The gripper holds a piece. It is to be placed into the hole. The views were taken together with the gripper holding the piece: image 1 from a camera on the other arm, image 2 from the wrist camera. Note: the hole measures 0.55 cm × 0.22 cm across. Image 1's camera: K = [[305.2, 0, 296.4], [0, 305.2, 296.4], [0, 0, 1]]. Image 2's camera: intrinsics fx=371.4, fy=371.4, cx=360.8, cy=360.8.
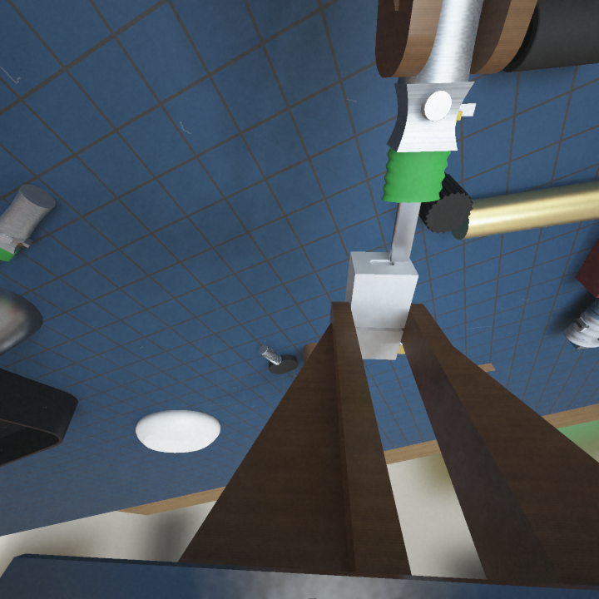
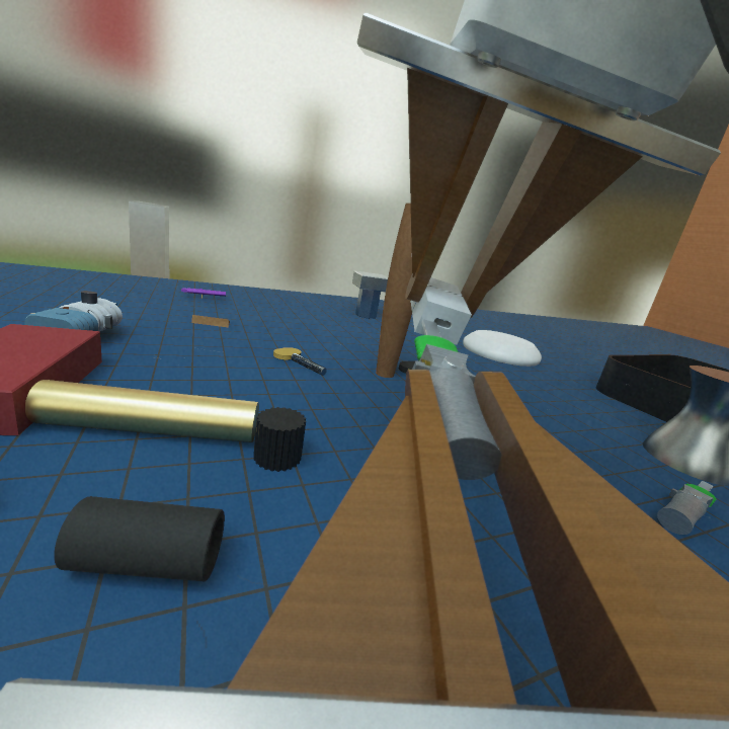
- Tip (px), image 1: (398, 260)
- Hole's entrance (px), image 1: (382, 262)
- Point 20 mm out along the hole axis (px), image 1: (398, 178)
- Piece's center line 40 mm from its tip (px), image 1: (436, 55)
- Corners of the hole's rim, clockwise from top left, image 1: (370, 260), (392, 260), (394, 265), (371, 264)
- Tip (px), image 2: (429, 322)
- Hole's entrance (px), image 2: (442, 323)
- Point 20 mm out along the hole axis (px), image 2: (451, 353)
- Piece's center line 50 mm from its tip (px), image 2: (458, 425)
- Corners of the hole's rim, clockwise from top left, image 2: (435, 318), (452, 323), (449, 329), (433, 323)
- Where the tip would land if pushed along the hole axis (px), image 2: (429, 322)
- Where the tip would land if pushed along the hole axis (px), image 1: (398, 260)

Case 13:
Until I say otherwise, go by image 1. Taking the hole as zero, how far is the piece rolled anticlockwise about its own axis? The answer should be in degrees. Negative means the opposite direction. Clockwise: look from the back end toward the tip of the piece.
+2

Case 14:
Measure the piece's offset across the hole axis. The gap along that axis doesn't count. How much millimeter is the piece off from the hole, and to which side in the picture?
3.7 mm to the right

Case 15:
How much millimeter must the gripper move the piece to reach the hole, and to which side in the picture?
3.7 mm to the left

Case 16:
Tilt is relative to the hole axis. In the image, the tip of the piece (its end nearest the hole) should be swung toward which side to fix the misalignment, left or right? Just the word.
left

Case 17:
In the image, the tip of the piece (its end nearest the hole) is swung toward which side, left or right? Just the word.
right

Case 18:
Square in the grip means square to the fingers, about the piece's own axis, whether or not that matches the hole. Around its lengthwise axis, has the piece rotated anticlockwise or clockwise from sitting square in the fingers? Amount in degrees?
Clockwise, 15 degrees

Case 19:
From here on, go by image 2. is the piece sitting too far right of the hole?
no

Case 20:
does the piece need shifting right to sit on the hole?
yes
